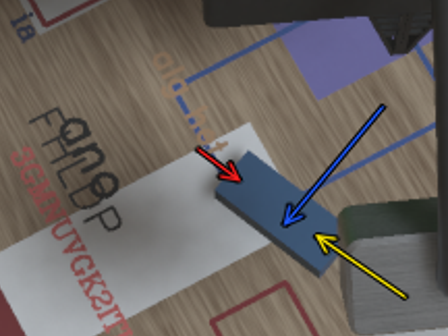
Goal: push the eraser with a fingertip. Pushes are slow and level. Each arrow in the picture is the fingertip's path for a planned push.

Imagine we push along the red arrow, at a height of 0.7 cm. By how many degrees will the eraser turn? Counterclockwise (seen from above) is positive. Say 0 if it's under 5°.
0
